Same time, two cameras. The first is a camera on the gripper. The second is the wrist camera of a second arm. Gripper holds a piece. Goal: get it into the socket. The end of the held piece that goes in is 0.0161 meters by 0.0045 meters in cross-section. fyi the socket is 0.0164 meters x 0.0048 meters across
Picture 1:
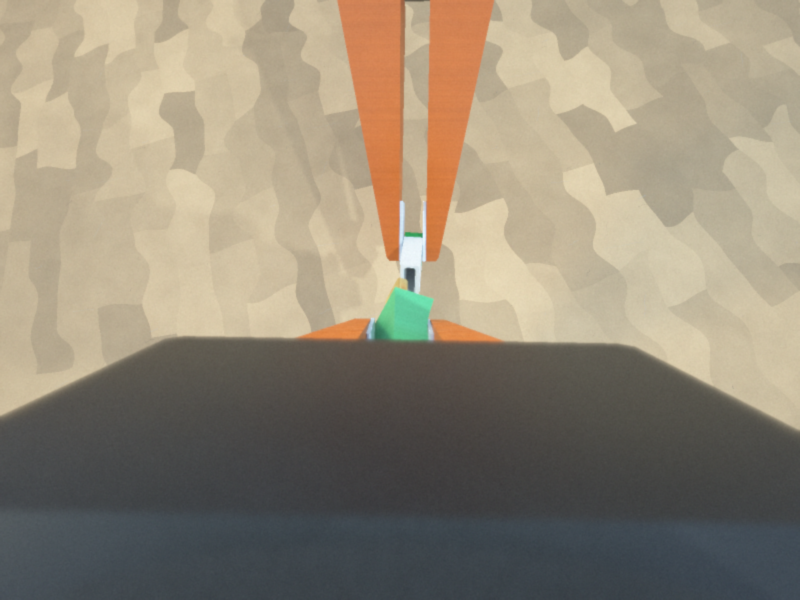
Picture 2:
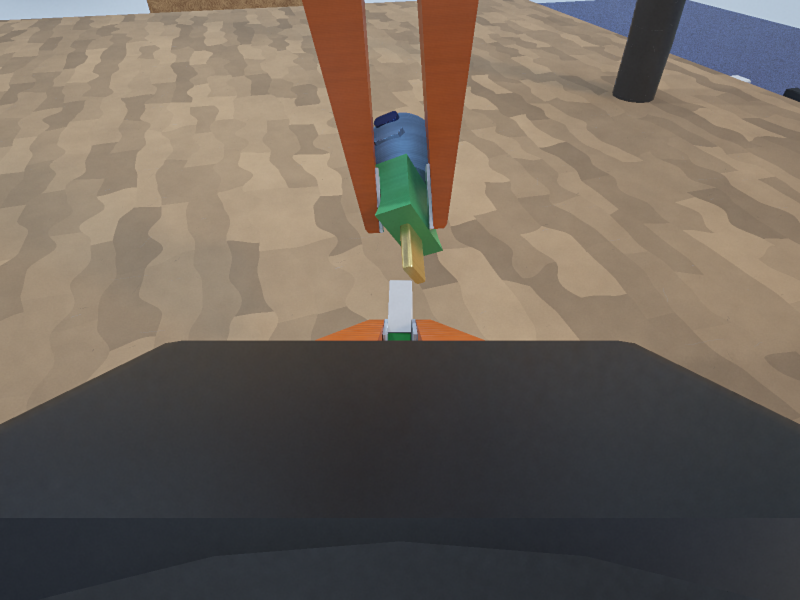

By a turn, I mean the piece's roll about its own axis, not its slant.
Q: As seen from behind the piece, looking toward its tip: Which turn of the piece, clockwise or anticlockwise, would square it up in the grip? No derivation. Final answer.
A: Anticlockwise
